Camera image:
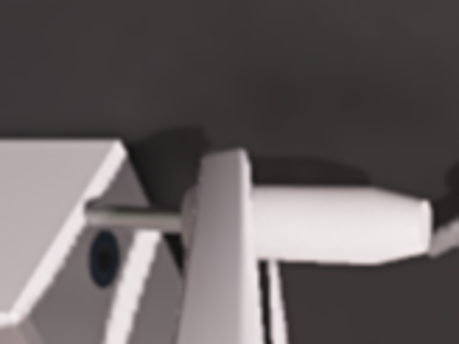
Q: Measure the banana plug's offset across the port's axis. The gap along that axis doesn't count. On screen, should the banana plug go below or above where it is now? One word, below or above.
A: below

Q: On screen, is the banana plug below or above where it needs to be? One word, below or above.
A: above

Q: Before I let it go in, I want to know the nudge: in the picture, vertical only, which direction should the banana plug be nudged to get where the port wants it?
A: Down

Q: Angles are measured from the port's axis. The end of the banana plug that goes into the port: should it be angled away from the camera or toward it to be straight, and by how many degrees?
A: Away from the camera, 3.1°

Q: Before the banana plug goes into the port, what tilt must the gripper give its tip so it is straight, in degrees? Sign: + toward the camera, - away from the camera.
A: -3.1°

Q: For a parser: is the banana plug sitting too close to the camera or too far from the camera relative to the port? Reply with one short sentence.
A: It is too close to the camera.
